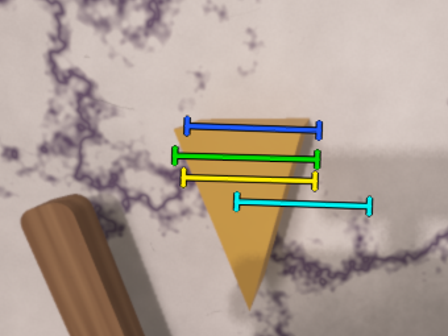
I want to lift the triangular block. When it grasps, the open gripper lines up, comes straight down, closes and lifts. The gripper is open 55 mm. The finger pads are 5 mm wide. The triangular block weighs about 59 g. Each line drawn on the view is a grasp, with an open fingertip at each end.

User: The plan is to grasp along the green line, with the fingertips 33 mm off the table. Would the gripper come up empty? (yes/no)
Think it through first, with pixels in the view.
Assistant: Open fingertips: [174, 155] and [317, 159]
Way in: clear.
The fingers overlap it by 3 mm from their tips.
Width at the pads: 41 mm
Once gripped, the pads press on it about 20° from head-on.
Weight: about 59 g
Center of mass: [250, 183], 14 mm horizontally from the middle of where it's gripped
The pads can hold that.
Answer: no
